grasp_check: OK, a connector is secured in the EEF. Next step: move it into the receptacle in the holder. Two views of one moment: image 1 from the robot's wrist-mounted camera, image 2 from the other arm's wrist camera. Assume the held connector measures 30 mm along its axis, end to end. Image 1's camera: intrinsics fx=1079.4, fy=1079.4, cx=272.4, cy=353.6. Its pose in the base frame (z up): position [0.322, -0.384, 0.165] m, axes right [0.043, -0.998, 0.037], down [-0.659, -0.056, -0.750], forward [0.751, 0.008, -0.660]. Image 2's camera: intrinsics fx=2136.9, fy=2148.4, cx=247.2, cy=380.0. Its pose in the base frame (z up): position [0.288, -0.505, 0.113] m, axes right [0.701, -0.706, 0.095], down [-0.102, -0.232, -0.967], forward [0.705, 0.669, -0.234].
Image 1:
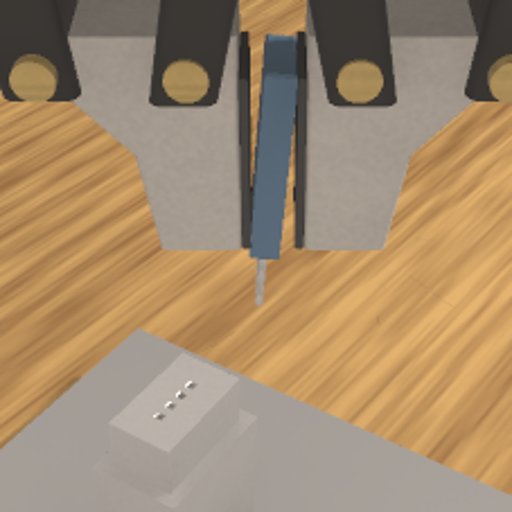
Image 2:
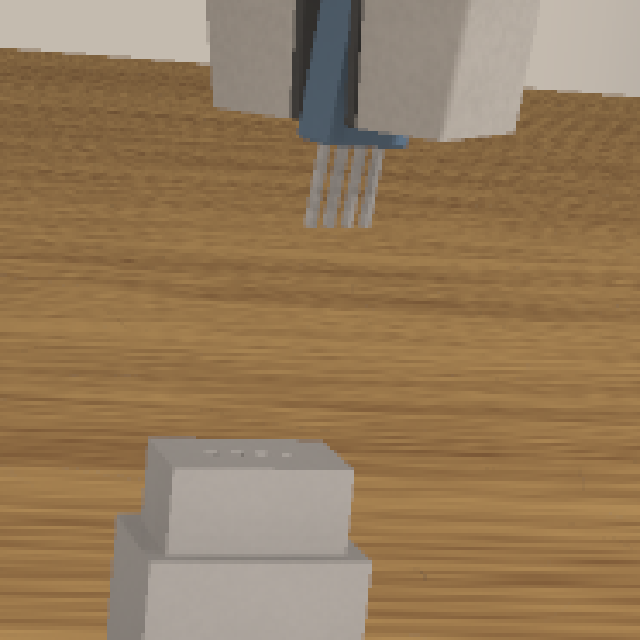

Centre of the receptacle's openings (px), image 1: (176, 400)
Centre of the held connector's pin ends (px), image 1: (259, 285)
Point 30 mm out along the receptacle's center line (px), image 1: (170, 226)
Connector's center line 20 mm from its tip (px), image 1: (273, 140)
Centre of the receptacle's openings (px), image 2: (250, 453)
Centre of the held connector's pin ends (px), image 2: (337, 226)
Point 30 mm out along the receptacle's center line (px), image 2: (281, 141)
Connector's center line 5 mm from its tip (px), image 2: (347, 171)
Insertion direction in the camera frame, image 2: [-0.10, 0.97, 0.23]
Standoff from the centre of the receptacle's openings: 24.4 mm
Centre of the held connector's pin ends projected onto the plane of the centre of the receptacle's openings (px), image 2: (309, 491)
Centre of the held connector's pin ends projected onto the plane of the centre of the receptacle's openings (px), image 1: (254, 423)
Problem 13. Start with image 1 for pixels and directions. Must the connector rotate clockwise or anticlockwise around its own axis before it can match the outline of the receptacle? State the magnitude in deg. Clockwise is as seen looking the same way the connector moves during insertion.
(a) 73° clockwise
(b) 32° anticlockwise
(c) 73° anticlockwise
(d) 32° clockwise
d
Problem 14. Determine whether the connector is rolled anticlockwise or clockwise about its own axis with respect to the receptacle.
Anticlockwise
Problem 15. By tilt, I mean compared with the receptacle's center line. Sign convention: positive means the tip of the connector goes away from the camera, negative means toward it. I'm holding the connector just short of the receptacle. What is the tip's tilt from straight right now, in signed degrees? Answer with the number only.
-3
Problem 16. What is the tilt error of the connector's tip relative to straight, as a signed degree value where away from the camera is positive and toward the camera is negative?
-3°
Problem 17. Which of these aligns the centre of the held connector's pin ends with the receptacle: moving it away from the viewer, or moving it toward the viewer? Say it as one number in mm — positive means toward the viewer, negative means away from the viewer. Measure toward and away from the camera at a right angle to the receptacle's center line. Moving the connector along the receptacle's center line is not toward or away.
-4.7
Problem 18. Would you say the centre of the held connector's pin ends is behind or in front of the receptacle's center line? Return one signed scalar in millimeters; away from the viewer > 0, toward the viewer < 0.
-4.7
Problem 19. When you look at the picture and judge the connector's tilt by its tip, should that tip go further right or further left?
The tip should go further right.
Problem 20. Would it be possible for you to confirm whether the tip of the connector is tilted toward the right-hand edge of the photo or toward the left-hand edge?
It is tilted toward the left-hand edge.
